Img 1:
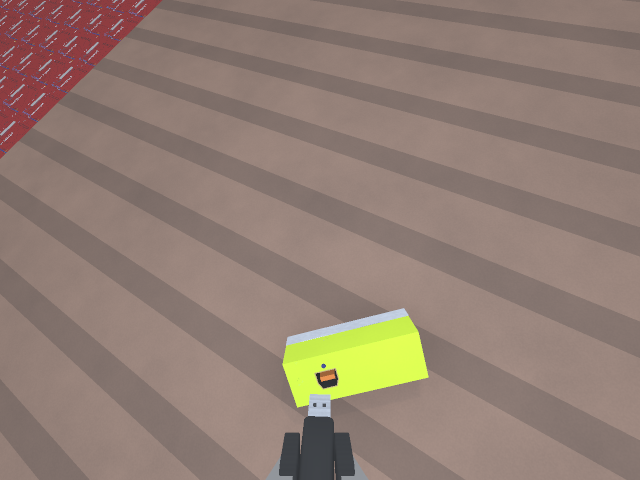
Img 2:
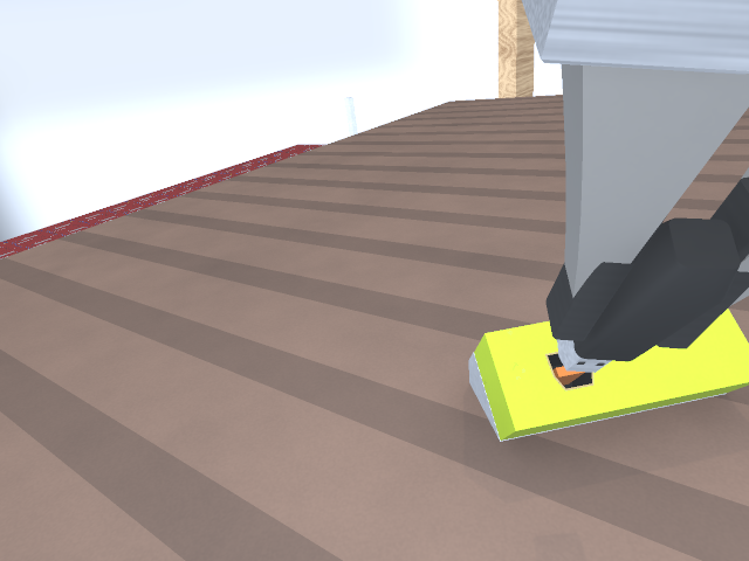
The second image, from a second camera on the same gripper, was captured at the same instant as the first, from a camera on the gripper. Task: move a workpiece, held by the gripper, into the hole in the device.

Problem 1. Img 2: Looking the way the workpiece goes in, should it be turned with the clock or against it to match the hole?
Against it
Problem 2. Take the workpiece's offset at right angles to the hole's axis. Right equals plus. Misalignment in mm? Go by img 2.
-3 mm
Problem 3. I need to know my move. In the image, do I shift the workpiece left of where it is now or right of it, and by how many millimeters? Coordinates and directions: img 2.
Right of it, 3 mm
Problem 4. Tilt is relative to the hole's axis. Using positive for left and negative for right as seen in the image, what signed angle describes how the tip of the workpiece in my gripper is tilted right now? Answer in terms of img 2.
-2°
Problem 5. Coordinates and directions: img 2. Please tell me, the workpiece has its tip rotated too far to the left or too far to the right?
Too far to the right.
